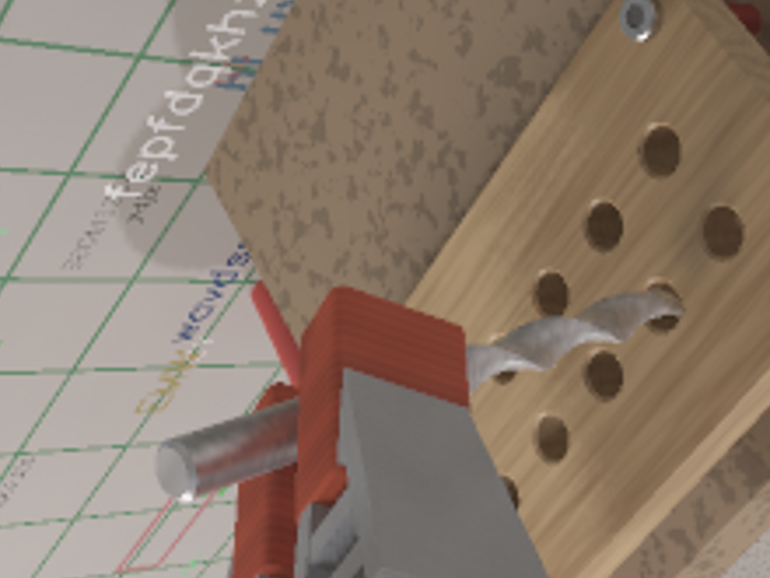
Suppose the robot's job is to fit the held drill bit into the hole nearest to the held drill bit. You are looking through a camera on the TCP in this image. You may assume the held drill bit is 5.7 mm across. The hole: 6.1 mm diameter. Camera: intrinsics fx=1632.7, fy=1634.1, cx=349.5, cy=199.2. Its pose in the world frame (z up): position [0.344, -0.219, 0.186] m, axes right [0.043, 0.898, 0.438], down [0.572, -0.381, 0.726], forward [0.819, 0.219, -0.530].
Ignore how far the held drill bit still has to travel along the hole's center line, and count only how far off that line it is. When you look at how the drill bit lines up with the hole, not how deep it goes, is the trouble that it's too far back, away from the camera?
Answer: No
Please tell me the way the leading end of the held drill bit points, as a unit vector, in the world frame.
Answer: [0.51, 0.84, -0.17]
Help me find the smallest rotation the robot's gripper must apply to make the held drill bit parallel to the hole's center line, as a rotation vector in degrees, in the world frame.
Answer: [8, -5, 0]
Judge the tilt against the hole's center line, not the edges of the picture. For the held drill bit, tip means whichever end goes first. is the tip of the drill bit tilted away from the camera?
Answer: yes
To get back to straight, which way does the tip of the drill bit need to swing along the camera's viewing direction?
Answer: Toward the camera
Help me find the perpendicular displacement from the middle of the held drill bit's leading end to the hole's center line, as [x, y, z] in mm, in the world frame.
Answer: [2.4, -1.4, -1.6]
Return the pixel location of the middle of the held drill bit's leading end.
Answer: (666, 302)
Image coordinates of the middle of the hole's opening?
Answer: (659, 306)
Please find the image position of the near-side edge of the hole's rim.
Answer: (678, 304)
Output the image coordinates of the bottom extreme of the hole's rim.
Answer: (662, 330)
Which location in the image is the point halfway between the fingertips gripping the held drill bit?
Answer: (349, 379)
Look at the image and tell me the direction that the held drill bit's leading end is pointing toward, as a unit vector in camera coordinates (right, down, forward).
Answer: [0.70, -0.15, 0.70]
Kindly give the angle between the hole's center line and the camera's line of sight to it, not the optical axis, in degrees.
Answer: 42 degrees
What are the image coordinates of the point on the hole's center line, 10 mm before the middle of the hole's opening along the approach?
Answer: (603, 312)
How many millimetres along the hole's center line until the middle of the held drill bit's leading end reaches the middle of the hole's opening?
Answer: 2 mm
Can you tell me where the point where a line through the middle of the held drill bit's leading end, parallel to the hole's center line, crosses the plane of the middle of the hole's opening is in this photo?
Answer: (678, 301)
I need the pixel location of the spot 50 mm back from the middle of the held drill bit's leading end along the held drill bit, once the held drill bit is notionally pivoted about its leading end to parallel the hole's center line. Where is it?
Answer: (337, 336)
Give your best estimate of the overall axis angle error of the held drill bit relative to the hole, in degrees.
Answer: 10 degrees
